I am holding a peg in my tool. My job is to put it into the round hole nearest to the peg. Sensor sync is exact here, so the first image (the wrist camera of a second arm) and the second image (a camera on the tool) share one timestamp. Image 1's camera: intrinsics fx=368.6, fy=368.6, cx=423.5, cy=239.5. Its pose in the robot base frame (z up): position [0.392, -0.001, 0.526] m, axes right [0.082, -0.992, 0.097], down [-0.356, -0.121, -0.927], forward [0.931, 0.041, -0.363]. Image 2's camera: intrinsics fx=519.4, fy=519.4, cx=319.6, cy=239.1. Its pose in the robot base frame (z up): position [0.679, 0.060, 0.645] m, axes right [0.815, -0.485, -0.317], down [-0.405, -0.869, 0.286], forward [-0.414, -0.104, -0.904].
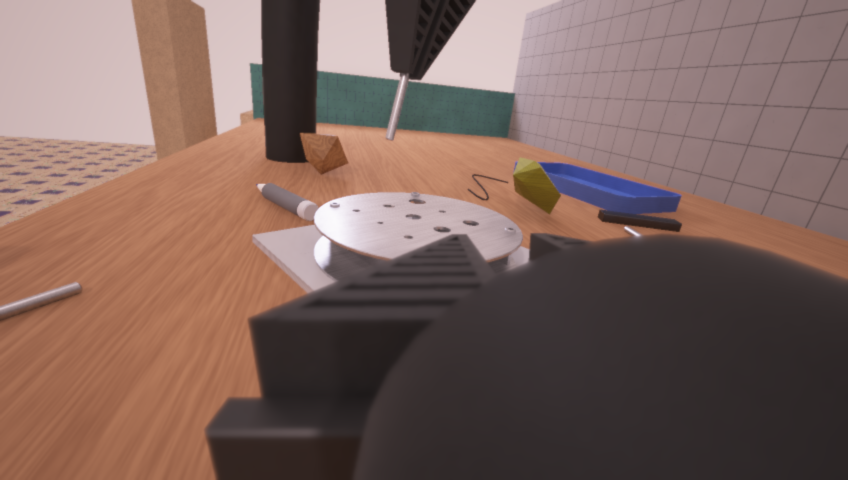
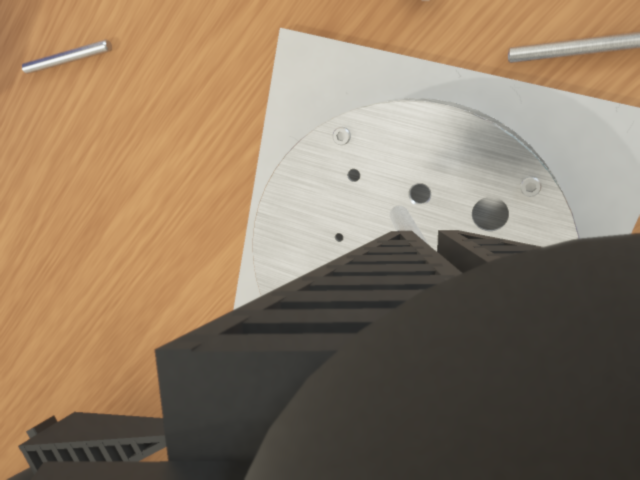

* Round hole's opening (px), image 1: x=388, y=205
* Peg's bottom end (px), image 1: x=389, y=140
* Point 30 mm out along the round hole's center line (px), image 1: x=391, y=162
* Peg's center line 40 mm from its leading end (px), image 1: x=404, y=78
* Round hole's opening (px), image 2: x=419, y=194
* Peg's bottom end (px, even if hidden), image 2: x=398, y=214
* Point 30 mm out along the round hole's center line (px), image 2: x=406, y=213
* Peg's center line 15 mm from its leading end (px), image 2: x=405, y=227
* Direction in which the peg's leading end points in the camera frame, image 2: [0.02, -0.29, 0.96]
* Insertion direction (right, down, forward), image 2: [0.32, -0.29, 0.90]
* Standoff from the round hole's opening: 43.8 mm
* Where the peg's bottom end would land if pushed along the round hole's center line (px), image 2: x=419, y=185
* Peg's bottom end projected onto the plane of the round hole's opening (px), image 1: x=385, y=204
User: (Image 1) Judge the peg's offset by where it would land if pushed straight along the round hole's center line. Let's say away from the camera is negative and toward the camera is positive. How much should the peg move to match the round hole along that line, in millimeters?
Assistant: +1.9 mm
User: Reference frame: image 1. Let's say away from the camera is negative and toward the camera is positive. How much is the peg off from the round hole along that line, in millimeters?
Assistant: -1.9 mm
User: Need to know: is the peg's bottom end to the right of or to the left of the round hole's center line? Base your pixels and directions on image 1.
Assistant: Left
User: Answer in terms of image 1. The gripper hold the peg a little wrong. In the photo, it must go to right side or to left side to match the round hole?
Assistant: Right side
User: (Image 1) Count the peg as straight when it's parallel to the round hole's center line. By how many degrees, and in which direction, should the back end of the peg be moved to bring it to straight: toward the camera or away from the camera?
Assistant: 14°, toward the camera
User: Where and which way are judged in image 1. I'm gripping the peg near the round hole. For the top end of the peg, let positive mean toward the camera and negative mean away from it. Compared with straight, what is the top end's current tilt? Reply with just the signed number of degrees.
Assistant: -14
